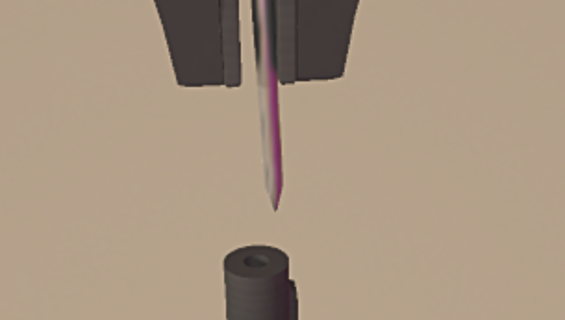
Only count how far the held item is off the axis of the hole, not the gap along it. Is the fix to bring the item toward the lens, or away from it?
Toward the lens, 1.7 mm.

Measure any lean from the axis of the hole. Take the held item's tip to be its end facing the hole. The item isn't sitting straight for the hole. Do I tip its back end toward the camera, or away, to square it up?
Away

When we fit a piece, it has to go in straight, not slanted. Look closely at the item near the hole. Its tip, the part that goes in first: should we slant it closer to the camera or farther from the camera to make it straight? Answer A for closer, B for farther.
A

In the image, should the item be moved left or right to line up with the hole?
Left

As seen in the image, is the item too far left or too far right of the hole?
Too far right

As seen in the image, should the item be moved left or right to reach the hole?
Left

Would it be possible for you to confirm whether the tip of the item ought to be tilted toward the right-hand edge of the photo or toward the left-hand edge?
It ought to be tilted toward the left-hand edge.

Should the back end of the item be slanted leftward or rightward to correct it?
It should be slanted rightward.
